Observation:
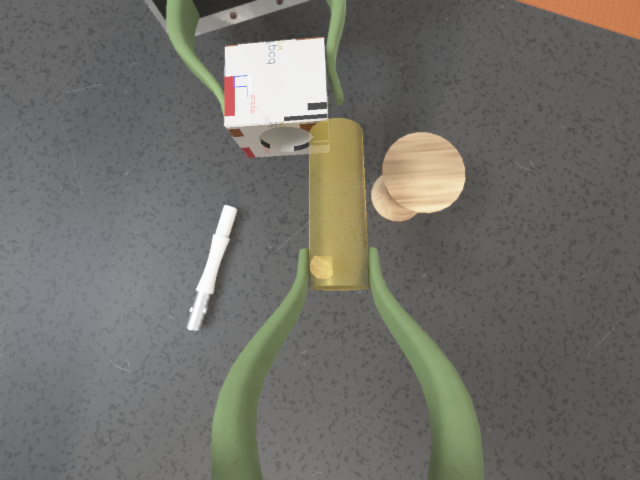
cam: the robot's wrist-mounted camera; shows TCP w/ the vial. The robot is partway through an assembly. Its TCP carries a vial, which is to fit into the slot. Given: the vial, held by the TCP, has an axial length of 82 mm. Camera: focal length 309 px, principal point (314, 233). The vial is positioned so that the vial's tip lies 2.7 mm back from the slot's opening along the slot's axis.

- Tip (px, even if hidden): (335, 132)
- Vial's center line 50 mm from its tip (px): (337, 222)
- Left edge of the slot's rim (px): (259, 141)
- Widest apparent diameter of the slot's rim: 55 px
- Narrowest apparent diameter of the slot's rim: 25 px
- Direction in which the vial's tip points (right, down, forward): [0.00, -0.97, 0.26]
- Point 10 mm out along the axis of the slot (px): (287, 156)
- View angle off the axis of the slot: 65 deg
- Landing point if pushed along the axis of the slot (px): (335, 127)

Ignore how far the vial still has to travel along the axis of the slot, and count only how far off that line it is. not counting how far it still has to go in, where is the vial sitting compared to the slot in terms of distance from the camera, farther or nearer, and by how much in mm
nearer, 13 mm

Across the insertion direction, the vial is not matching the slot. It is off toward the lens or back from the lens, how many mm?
Toward the lens, 13 mm.

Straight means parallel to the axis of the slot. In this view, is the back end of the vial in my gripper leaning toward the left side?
Yes

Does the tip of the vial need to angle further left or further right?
Further left

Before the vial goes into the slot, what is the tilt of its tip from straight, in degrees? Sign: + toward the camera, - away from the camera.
-6°

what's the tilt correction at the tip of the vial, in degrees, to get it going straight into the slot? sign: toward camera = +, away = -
+6°
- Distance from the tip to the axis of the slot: 30 mm
